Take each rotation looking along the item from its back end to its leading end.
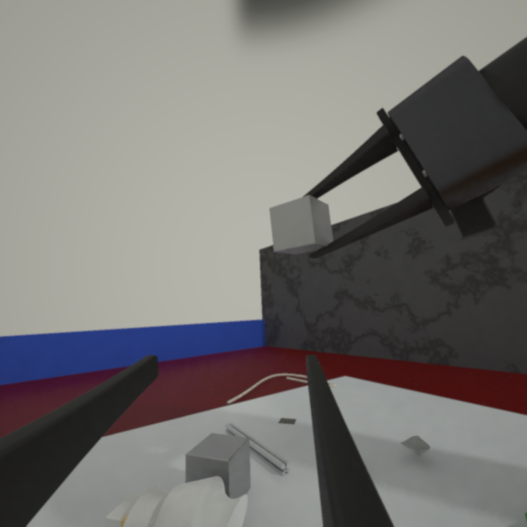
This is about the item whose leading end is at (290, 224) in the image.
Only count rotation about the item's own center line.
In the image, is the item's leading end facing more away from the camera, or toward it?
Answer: Toward
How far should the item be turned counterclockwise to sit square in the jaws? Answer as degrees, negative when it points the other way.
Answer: -18
